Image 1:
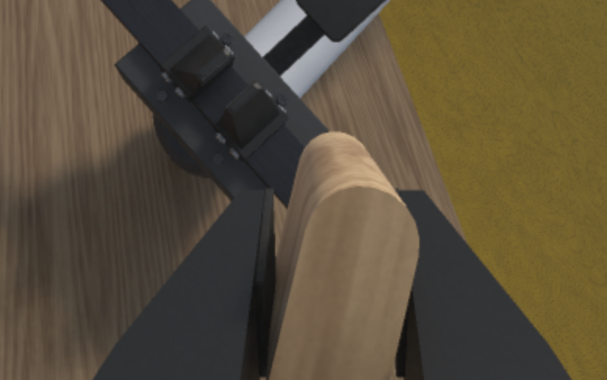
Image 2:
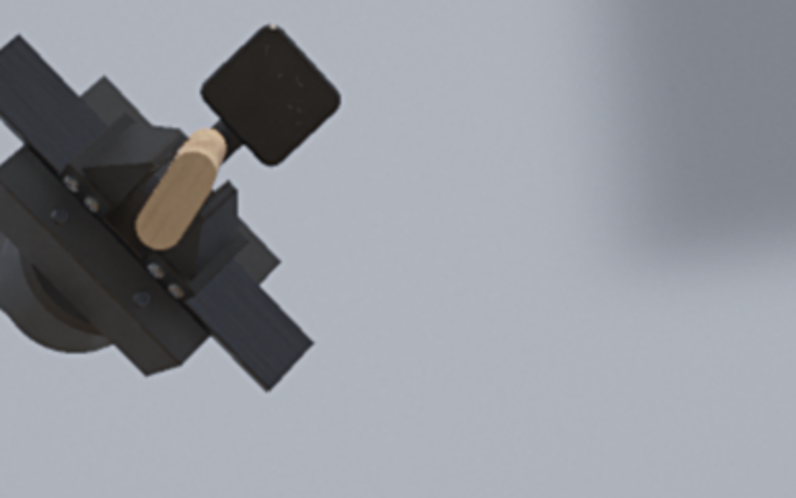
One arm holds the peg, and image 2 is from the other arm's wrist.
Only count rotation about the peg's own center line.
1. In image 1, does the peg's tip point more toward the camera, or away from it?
Away
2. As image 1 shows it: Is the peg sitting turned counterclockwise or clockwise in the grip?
Clockwise
